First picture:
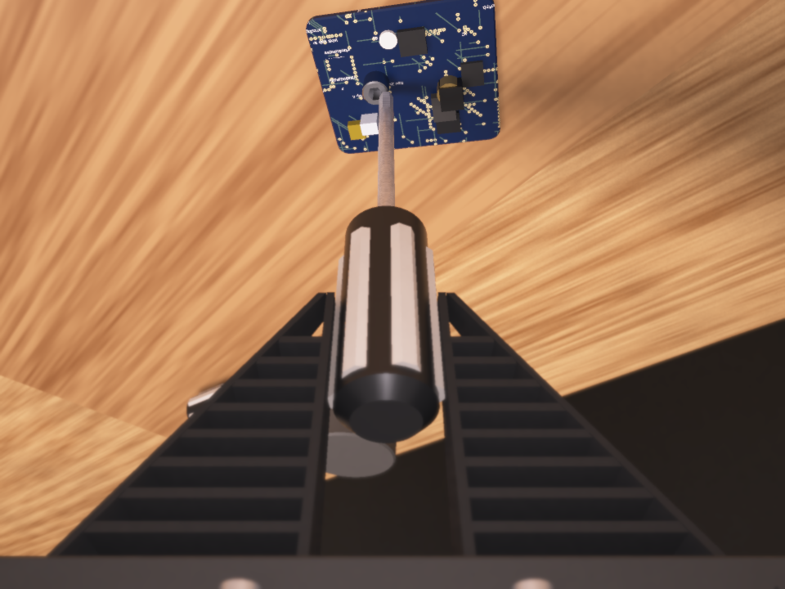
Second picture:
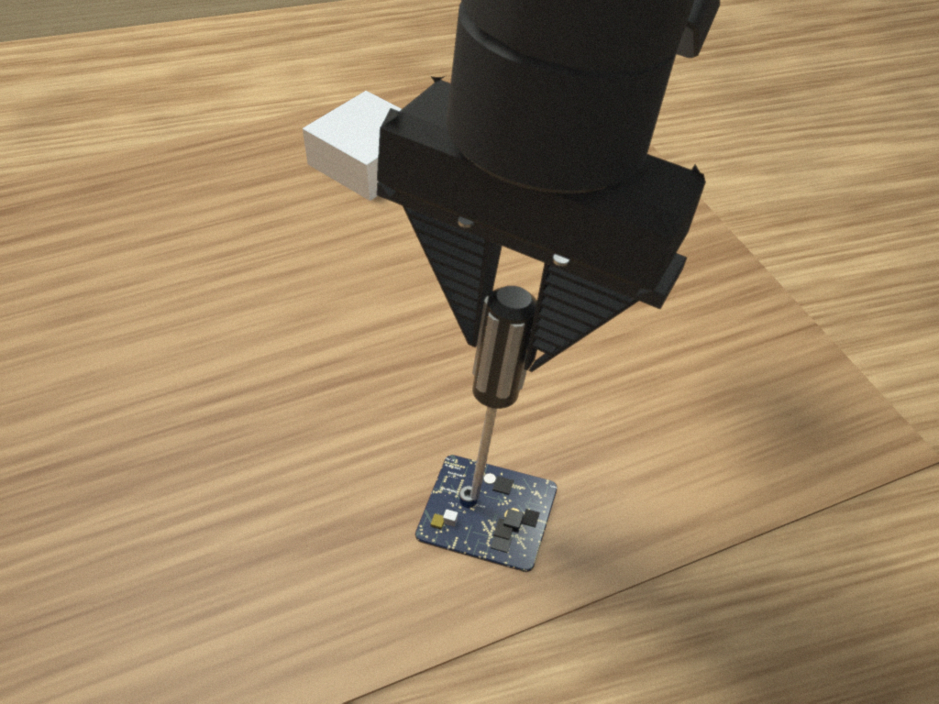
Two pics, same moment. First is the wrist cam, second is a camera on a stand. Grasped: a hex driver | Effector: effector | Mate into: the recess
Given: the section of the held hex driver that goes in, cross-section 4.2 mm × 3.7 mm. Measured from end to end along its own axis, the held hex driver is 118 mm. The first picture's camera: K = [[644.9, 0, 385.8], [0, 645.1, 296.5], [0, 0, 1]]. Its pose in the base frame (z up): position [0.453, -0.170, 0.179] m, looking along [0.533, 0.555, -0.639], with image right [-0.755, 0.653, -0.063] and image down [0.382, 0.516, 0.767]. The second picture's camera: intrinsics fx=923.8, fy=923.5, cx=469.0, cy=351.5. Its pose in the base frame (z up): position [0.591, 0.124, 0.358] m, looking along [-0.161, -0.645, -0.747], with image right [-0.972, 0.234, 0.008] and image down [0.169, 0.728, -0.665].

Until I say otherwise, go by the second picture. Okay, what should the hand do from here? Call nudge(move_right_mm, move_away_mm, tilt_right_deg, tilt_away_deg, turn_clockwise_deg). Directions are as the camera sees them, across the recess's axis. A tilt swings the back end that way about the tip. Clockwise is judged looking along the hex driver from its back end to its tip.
nudge(-2.7, 2.1, -6, -4, -10)
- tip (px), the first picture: (386, 97)
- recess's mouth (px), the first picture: (375, 94)
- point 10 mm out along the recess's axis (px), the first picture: (372, 113)
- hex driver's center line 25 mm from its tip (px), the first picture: (386, 139)
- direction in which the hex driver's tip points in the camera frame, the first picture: [0.00, -0.69, 0.72]
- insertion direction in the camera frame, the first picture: [0.06, -0.77, 0.64]
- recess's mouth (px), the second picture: (468, 493)
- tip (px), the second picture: (474, 496)
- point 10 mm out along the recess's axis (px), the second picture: (468, 480)
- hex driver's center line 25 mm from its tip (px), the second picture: (481, 461)
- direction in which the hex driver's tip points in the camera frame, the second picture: [-0.12, 0.71, 0.69]
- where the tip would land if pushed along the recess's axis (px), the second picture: (474, 497)
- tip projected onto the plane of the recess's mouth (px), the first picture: (386, 96)
